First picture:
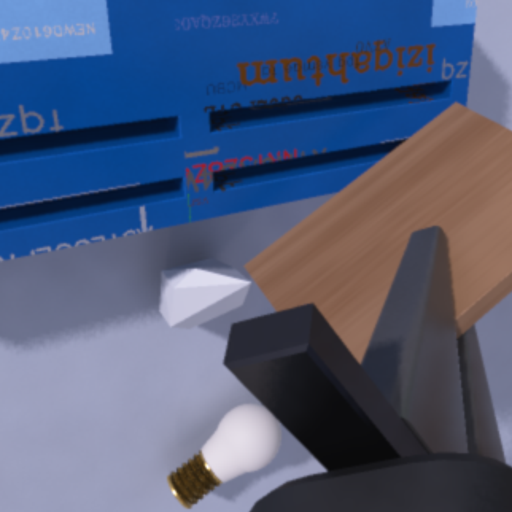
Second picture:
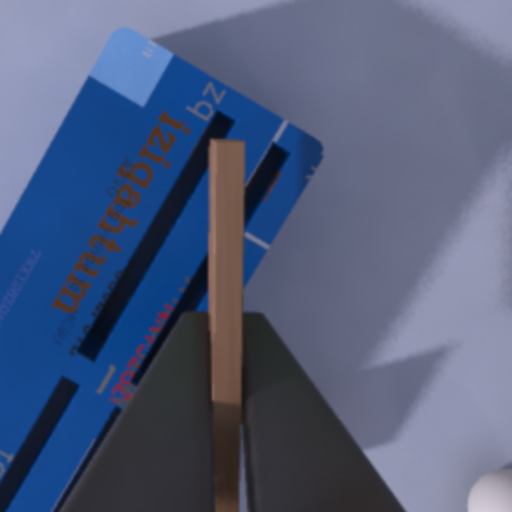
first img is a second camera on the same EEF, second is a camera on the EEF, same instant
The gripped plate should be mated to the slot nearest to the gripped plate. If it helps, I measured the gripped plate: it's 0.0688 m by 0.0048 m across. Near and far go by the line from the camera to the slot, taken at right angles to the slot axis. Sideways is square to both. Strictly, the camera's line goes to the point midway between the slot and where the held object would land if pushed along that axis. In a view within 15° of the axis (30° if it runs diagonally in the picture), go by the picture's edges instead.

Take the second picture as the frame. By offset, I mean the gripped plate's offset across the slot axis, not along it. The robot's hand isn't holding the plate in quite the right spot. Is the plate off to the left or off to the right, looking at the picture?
It's off to the right.
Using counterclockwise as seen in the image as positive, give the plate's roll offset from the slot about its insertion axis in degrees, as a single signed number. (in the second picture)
30.0
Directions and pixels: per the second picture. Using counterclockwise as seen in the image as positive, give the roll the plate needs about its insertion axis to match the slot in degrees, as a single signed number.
-30.0
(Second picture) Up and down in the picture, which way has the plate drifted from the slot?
Down
